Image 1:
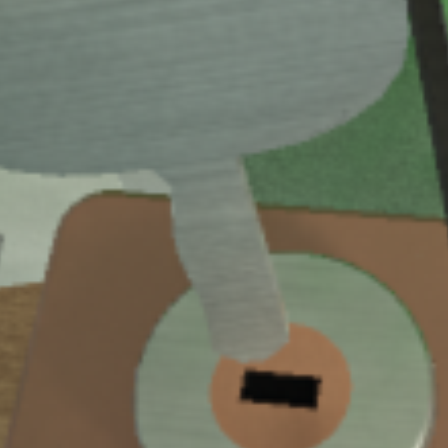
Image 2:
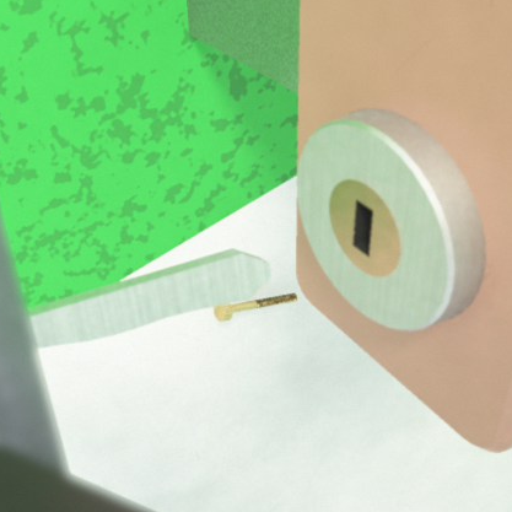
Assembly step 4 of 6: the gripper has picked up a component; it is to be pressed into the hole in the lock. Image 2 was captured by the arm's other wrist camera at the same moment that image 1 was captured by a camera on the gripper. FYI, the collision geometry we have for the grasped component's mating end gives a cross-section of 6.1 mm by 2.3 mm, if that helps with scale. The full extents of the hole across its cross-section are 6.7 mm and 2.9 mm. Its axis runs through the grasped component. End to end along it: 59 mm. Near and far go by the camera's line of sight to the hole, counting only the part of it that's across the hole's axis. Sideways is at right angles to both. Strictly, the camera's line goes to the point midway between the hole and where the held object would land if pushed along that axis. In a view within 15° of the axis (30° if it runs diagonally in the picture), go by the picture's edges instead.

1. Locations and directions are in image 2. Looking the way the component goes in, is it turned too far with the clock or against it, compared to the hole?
Against it
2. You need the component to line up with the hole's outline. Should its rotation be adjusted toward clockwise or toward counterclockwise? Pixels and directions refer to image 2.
It should be adjusted toward clockwise.
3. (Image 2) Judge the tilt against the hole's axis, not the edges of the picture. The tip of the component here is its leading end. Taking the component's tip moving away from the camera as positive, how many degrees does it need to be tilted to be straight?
2°
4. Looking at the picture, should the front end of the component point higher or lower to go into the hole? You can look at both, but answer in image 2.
higher
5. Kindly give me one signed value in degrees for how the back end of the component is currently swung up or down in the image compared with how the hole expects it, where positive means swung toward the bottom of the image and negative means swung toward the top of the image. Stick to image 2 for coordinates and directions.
-5°
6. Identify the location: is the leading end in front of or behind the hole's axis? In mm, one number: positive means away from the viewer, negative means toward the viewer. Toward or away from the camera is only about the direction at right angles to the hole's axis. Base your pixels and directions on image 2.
-0.2
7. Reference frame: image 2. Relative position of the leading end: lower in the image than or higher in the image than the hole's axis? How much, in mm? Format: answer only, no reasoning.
lower, 0.1 mm
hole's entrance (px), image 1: [280, 389]
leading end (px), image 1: [253, 347]
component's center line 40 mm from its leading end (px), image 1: [151, 59]
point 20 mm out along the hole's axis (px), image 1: [232, 311]
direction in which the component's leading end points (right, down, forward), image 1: [0.11, 0.60, 0.79]
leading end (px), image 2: [265, 267]
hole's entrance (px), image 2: [363, 228]
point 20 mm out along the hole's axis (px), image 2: [201, 291]
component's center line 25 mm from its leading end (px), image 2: [57, 328]
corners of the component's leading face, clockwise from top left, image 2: [260, 257], [269, 263], [271, 277], [261, 271]
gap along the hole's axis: 12.1 mm
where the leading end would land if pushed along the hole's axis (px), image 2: [364, 228]
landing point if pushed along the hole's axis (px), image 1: [280, 391]
